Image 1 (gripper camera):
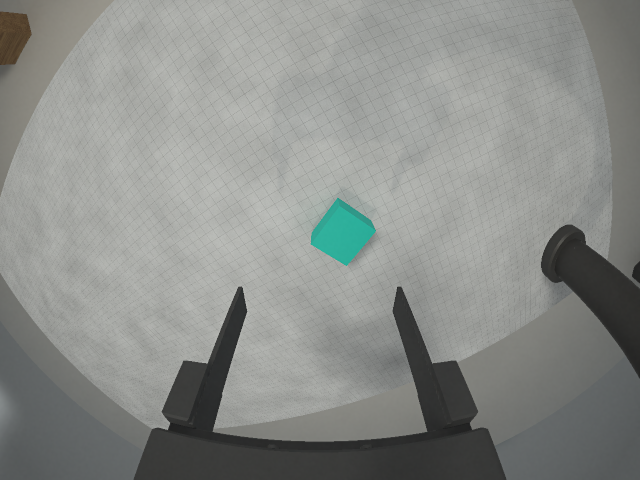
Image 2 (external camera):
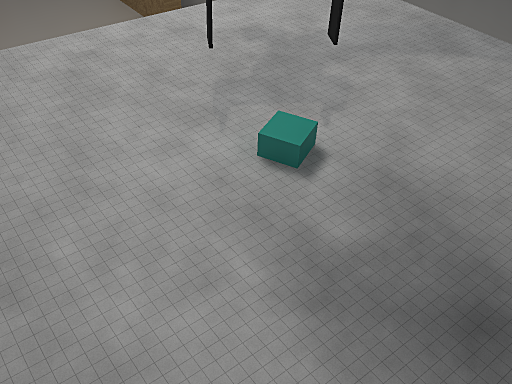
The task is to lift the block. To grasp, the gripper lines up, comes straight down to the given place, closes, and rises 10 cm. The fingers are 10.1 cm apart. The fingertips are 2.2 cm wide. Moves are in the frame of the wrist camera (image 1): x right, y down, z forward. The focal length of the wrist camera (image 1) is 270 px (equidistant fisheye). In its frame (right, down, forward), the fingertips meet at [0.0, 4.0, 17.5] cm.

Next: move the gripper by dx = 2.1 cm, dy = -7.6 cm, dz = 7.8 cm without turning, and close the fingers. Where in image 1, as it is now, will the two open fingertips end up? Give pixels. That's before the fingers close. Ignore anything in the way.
[289, 202] and [394, 202]

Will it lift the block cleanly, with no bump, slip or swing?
No.

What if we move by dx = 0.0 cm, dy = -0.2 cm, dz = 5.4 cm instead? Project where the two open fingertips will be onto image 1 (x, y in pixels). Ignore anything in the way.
[261, 283] and [377, 283]

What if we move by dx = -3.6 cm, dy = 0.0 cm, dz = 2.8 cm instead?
[212, 290] and [339, 292]

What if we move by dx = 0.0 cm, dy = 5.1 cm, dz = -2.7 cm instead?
[239, 384] and [400, 384]

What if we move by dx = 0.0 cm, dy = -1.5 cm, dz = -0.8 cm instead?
[240, 279] and [398, 279]
